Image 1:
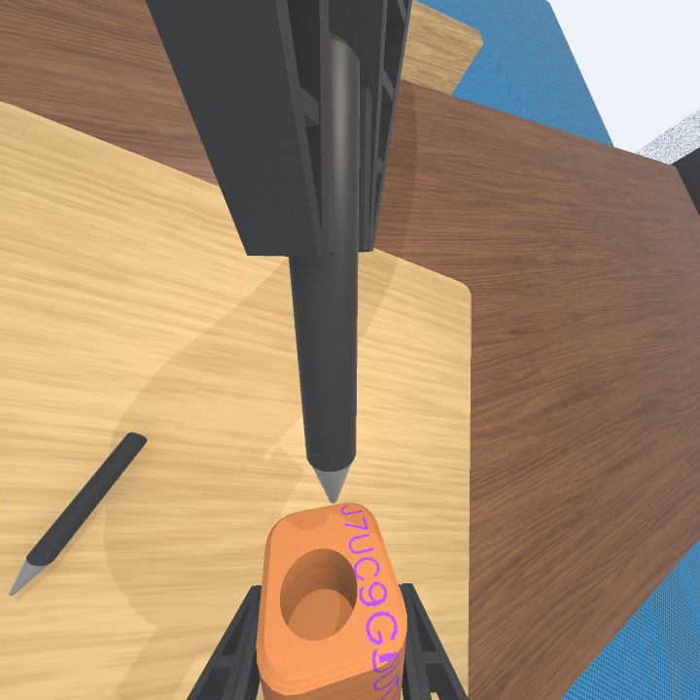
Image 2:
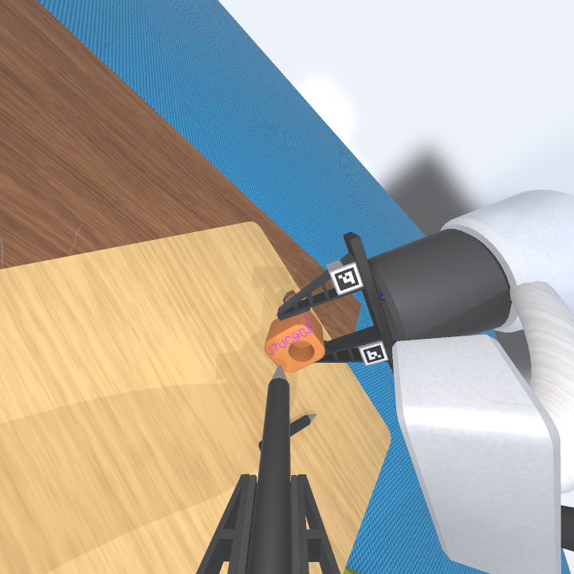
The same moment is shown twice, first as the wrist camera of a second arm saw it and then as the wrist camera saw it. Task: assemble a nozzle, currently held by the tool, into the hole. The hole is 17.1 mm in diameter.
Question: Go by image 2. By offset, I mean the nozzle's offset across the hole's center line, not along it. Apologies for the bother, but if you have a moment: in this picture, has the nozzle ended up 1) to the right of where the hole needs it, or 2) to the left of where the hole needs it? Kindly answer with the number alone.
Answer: 2
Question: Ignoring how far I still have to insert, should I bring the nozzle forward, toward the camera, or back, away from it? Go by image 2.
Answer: I should bring it forward.
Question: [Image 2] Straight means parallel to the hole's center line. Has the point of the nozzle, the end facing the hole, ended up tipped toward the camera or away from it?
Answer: Away from it
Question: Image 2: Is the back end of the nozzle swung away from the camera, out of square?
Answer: No
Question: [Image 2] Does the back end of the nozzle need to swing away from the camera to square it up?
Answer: Yes
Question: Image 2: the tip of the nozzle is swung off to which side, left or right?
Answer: left
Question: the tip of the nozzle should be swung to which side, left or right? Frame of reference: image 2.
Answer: right
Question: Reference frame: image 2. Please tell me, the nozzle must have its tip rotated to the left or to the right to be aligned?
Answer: To the right.
